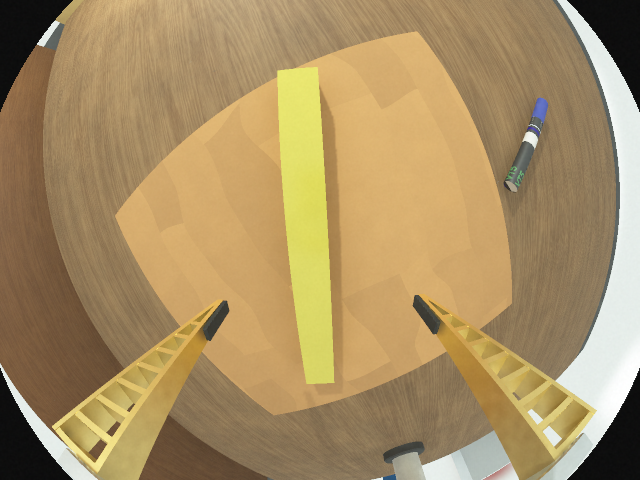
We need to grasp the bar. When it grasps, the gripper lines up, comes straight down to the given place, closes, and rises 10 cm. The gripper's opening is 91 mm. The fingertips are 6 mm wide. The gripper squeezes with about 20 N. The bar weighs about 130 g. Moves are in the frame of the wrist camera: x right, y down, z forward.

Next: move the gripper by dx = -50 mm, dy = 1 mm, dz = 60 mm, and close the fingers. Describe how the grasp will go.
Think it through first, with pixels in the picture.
Open fingertips: (204, 280) and (314, 281)
Their height above the table: 10 mm
Way in: a finger hits the bar at (316, 284).
Answer: A finger hits the bar on the way in.

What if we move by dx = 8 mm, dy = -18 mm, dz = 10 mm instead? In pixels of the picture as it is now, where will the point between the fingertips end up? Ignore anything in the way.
(336, 266)

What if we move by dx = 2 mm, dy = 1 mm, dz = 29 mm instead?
(323, 294)

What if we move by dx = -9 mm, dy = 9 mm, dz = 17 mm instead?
(305, 312)

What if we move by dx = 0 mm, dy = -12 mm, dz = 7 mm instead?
(321, 278)

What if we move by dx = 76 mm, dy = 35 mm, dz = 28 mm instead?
(431, 336)

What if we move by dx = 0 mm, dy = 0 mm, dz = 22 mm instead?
(320, 295)

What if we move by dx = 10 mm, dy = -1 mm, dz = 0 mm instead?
(343, 303)
